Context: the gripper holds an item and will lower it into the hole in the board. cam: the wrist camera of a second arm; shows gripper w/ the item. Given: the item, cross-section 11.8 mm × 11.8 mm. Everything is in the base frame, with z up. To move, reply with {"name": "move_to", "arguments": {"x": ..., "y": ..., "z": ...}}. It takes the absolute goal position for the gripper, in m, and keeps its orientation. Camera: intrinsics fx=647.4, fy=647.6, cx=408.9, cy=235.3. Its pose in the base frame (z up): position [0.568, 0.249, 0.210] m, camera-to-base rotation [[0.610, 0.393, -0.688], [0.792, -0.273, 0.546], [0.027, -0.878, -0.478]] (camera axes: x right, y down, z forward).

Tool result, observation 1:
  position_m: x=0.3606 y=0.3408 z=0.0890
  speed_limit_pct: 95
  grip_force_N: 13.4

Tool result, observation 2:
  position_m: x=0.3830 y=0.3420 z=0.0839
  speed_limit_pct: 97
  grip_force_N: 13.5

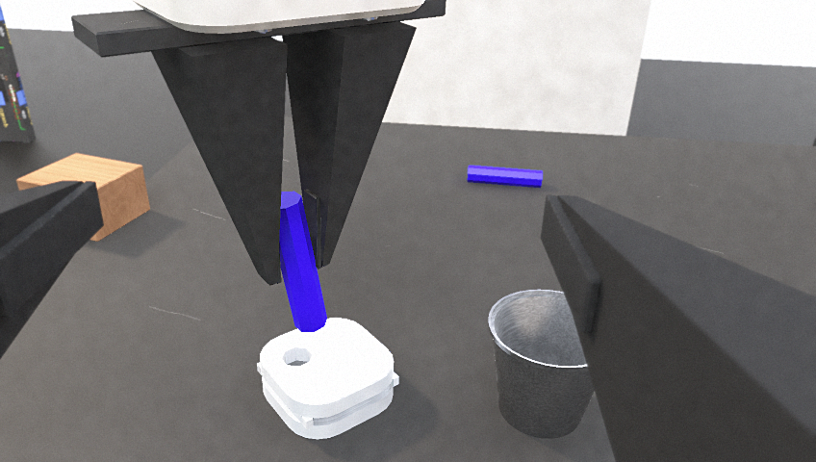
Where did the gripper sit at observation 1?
x=0.3606 y=0.3408 z=0.0890
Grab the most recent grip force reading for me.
13.5 N
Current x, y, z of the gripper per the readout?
x=0.3830 y=0.3420 z=0.0839
